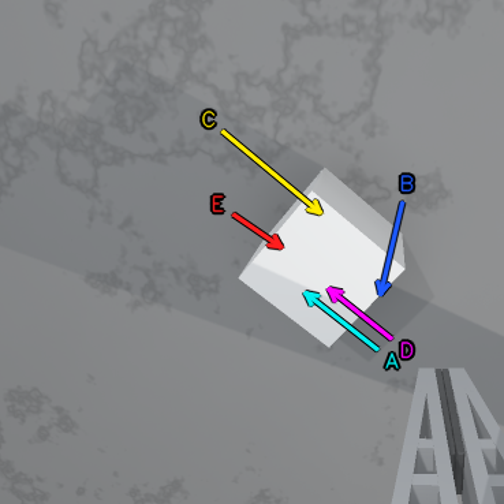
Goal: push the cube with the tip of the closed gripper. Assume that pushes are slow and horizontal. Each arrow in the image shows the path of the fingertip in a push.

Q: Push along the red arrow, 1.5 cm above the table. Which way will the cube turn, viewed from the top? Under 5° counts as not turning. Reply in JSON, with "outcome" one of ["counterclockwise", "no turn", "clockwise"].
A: {"outcome": "counterclockwise"}
